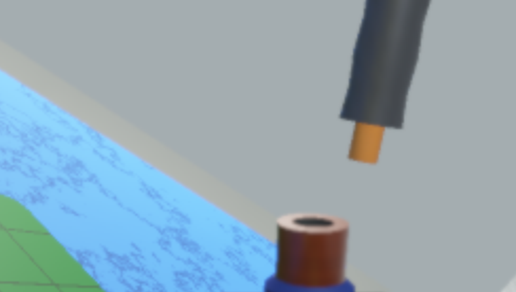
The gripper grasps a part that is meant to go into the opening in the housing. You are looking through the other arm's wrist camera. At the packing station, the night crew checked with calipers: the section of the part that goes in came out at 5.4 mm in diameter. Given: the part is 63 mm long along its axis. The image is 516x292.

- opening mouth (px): (313,222)
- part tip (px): (362,161)
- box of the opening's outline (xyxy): [291, 217, 334, 227]
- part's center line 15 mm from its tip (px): (380,79)
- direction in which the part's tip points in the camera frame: [-0.16, 0.96, 0.24]
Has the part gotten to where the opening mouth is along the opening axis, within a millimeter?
yes
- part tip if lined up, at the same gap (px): (313,218)
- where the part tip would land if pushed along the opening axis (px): (361,164)
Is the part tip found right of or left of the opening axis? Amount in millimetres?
7.0 mm right
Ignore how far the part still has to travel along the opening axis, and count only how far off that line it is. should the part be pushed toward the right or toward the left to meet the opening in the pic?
toward the left
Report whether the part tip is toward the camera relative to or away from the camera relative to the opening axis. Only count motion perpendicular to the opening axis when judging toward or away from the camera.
away
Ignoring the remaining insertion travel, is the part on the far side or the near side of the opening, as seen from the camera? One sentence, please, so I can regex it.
It is on the far side.
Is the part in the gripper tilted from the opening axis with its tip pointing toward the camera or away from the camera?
toward
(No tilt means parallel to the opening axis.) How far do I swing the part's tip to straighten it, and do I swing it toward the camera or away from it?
5°, away from the camera
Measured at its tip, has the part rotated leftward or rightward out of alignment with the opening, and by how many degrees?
Leftward, 8°
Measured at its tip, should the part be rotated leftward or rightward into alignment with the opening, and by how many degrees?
Rightward, 8°
